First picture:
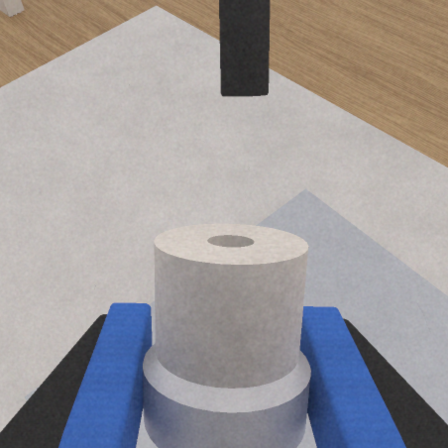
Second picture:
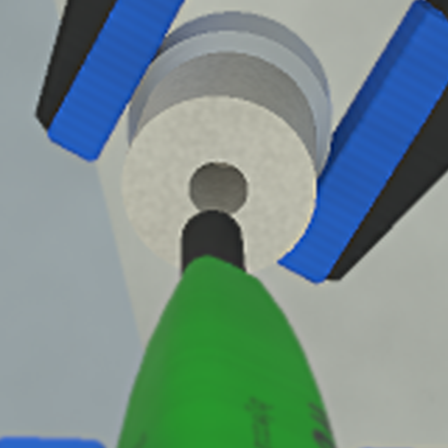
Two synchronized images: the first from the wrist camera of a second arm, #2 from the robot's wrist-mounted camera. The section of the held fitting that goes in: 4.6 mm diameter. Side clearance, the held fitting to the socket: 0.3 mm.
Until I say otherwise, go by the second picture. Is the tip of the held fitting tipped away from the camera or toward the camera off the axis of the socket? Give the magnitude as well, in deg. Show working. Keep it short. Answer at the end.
Tip at (211, 237)
20 mm back along its center line: (216, 357)
If it were straight, that would be at (188, 370)
The difference has a component of 17.0 px toward the camera
At about 14.1 px/mm, that's 17.0 / 14.1 = 1.2 mm
Its tail end leans asin(1.2 / 20) = 3° that way, so its tip points away from the camera
Final answer: away, 3 deg
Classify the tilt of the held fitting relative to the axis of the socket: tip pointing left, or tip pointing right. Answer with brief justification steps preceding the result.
Tip at (211, 237)
20 mm back along its center line: (216, 357)
If it were straight, that would be at (188, 370)
The difference has a component of 25.6 px right
At about 16.28 px/mm, that's 25.6 / 16.28 = 1.6 mm
Its tail end leans asin(1.6 / 20) = 5° that way, so its tip points left
Final answer: left
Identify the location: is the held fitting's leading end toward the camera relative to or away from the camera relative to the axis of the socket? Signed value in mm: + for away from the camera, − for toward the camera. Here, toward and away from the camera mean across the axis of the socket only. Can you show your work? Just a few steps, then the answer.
The second picture: tip at (211, 237), socket at (218, 189)
The first picture: tip at (244, 95), socket at (230, 240)
Let g be the gap along the axis, d the offset away from the second picture's camera, and s the offset to the right in the second picture
s ≈ 0.2 mm
In the second picture it looks 3.6 mm out along the axis: 0.38 g + 0.92 d = 3.6
In the first picture it looks 14.2 mm out along the axis: 0.97 g + 0.24 d - 0.1 s = 14.2
Solving: g = 15.3 mm, d = -2.4 mm
Final answer: -2.4
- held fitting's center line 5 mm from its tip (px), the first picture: (244, 39)
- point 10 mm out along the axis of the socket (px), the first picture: (234, 149)
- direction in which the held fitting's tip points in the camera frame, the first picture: [0.03, 0.93, 0.36]
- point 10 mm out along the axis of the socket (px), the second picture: (209, 237)
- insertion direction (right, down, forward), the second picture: [0.11, -0.42, 0.90]
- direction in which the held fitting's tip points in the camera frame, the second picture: [0.02, -0.38, 0.92]
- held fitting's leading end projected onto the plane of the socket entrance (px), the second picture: (224, 164)
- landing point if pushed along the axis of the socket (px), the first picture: (238, 246)
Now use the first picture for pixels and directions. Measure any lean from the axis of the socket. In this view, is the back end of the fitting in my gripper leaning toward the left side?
Yes
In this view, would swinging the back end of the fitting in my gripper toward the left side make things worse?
Yes
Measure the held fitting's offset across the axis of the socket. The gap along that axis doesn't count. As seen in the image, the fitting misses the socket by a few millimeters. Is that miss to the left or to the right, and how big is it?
To the right, 0.8 mm
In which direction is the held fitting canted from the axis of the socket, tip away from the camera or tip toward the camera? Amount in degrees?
away, 5 deg
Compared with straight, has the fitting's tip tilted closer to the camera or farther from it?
Farther from the camera.
